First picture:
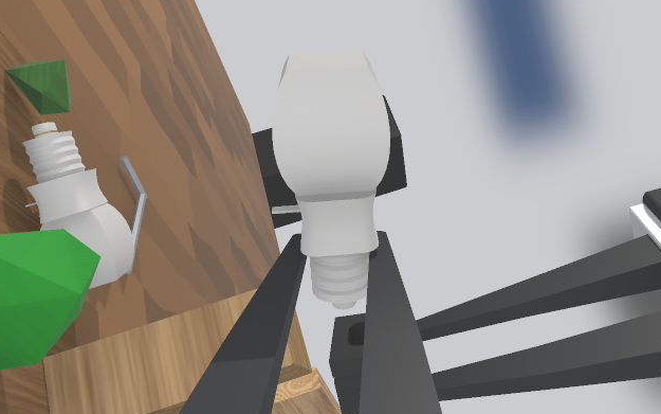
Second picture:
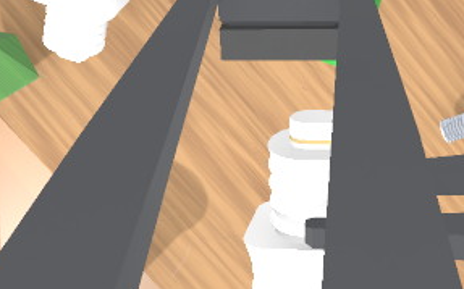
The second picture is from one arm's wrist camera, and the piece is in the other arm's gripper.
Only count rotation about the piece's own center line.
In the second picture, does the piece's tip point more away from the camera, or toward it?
toward

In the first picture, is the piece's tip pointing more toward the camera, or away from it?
away

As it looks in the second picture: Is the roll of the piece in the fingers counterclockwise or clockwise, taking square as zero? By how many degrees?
clockwise, 6°

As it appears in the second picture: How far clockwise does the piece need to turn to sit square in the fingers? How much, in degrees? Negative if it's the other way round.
-6

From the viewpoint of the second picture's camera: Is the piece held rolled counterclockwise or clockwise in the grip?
clockwise

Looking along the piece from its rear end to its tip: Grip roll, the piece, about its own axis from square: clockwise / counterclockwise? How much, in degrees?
counterclockwise, 6°
